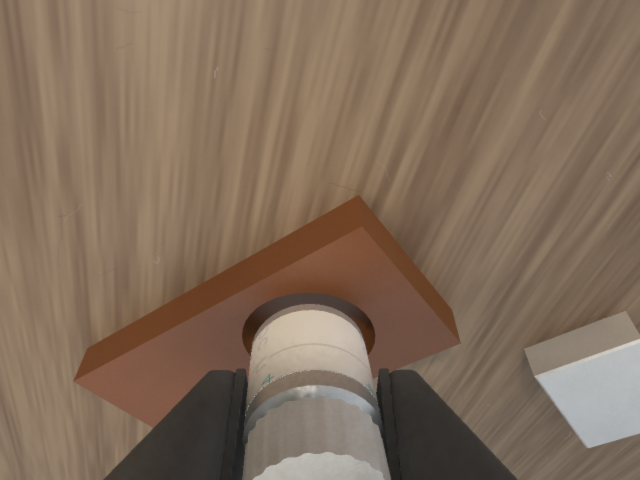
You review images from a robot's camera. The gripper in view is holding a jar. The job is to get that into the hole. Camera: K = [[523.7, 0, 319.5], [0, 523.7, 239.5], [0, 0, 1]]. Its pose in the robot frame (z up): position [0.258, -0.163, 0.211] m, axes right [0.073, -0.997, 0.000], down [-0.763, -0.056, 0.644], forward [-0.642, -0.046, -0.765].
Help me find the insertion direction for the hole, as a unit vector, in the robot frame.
[0.00, 0.00, -1.00]

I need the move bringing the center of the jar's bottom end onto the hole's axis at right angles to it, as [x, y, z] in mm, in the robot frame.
[-4.1, -0.3, 0.0]

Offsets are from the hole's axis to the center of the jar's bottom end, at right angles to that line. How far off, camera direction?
4.1 mm too close to the camera.

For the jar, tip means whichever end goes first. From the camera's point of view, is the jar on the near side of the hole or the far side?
The near side.

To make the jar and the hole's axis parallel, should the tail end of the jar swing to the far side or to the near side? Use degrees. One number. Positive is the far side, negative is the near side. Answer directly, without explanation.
+15

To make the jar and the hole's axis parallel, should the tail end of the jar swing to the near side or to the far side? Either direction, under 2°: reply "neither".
far side

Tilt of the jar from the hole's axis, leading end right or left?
left

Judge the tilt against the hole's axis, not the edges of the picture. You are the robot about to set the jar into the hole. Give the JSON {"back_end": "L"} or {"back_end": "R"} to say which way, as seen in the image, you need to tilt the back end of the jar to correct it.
{"back_end": "L"}

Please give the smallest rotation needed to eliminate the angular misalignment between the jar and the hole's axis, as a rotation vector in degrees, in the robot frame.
[-2, -15, 0]

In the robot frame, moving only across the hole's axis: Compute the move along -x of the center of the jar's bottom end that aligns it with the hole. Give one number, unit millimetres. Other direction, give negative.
+4.1
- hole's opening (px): (308, 339)
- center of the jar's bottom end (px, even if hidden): (308, 347)
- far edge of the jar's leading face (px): (308, 384)
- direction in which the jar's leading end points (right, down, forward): [-0.06, -0.42, 0.91]
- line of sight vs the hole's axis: 51°
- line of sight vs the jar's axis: 37°
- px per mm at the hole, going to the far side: 2.6
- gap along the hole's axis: 5.7 mm
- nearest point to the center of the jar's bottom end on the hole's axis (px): (308, 358)
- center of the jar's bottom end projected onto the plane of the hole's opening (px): (308, 328)
